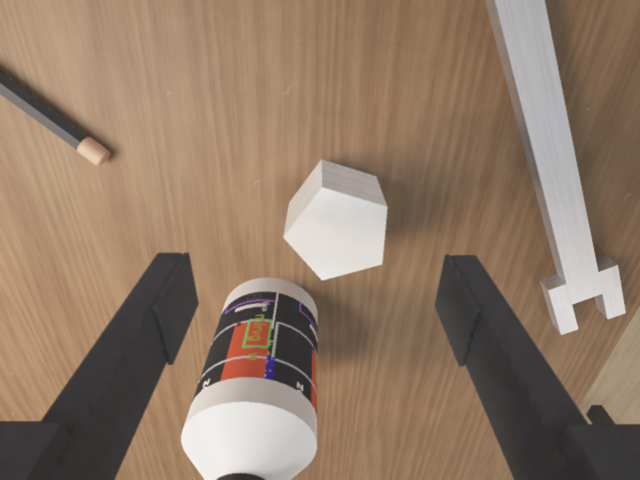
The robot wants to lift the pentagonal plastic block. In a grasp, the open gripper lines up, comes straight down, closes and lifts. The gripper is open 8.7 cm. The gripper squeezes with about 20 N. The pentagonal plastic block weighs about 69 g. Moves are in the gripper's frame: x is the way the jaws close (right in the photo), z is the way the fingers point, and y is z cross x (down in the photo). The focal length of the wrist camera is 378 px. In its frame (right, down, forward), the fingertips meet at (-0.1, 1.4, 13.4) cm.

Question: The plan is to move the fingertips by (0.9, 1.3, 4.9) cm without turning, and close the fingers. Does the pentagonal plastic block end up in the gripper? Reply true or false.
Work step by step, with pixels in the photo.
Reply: Open fingertips: (246, 241) and (425, 242)
Their height above the table: 4.8 cm
Way in: clear.
Between the pads: nothing. They close 0.7 cm short of it.
Answer: false
